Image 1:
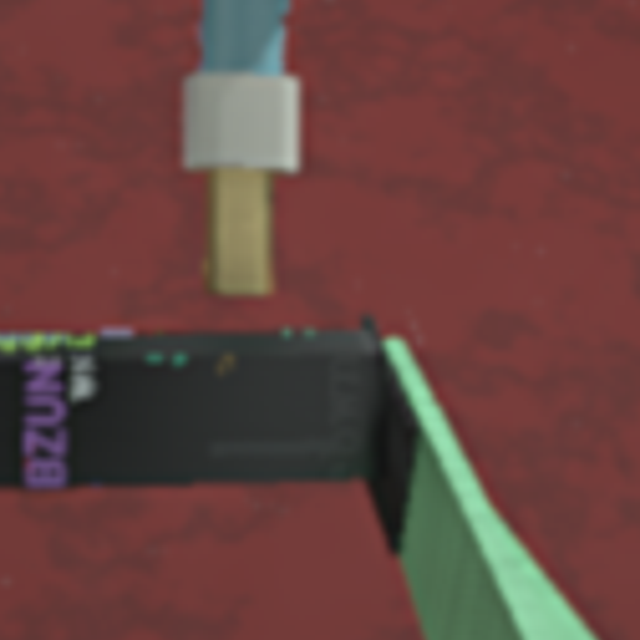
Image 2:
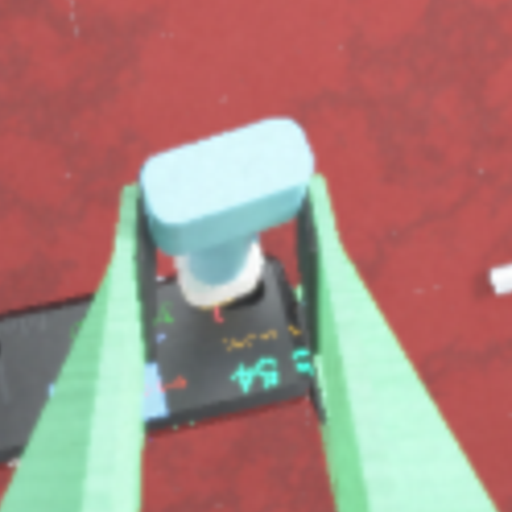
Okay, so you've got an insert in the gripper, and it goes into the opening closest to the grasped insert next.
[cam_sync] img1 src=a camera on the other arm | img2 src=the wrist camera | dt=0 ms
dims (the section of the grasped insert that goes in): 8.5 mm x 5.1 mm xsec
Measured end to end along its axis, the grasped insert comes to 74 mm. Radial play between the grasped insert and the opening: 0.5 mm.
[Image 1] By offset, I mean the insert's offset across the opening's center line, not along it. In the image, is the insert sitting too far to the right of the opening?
No

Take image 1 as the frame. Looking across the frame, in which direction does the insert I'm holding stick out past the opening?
To the left.

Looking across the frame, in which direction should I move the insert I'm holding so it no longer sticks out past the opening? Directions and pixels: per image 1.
To the right.

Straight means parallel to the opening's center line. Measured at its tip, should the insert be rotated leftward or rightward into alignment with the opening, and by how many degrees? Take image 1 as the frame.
Rightward, 3°
